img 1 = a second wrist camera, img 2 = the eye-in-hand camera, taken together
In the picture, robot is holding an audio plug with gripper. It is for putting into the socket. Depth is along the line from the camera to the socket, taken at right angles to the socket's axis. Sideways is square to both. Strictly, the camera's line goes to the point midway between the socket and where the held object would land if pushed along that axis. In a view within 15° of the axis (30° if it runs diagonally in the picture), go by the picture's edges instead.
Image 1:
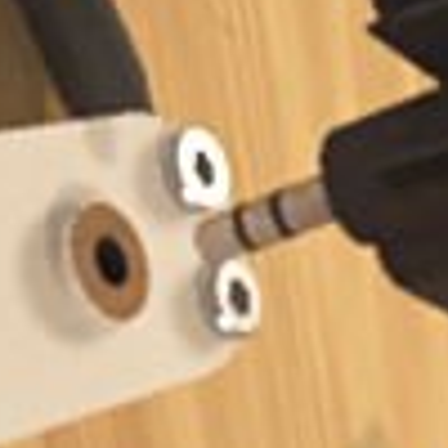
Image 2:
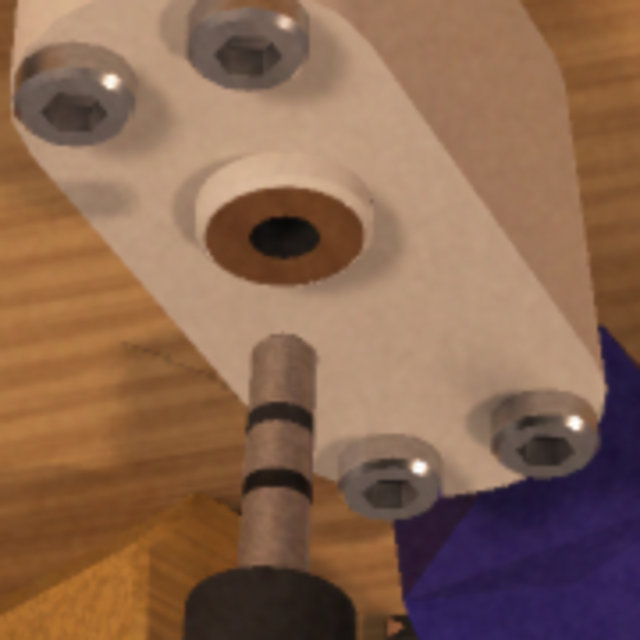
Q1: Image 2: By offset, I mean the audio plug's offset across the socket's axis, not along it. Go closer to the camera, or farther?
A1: Farther.
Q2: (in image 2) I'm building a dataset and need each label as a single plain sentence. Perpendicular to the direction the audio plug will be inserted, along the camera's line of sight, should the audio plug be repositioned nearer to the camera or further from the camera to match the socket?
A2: It should be repositioned further from the camera.
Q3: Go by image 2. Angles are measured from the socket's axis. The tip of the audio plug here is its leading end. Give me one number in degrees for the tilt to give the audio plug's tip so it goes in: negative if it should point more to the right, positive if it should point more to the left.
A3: +3.8°
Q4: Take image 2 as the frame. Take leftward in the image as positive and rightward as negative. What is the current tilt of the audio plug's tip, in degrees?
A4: -3.8°
